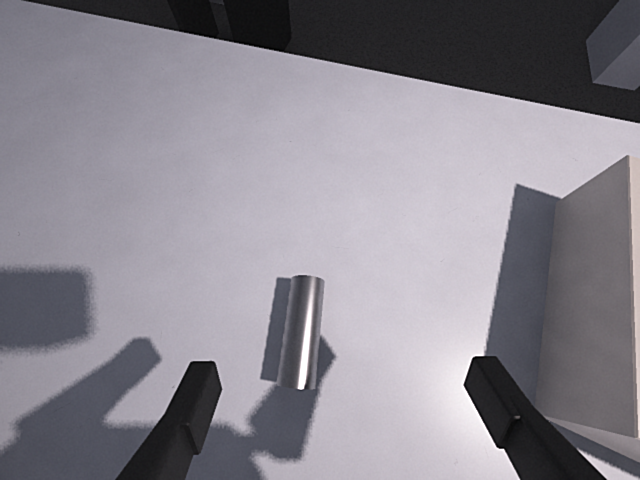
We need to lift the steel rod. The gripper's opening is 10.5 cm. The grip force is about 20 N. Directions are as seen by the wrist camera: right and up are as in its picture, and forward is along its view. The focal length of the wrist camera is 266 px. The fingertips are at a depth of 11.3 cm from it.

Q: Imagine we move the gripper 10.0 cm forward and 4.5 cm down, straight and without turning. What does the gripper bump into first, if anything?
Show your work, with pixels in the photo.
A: Path of the gripper's tip: [343, 373] to [332, 367]
Height above the table: 9.1 cm to -1.8 cm
After 8.5 cm, a finger hits the table at [249, 379].
Answer: The table

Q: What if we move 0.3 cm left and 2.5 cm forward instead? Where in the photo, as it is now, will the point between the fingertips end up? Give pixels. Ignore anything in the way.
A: [332, 349]

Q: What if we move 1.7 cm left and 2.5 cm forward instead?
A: [306, 349]

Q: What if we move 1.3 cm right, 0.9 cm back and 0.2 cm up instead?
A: [378, 380]

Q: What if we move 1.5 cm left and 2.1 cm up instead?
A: [308, 324]

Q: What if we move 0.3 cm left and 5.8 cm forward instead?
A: [331, 328]

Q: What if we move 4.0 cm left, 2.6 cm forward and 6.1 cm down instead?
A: [262, 465]

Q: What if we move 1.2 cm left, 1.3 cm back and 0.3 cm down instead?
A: [315, 399]

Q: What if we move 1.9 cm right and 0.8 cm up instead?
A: [388, 355]
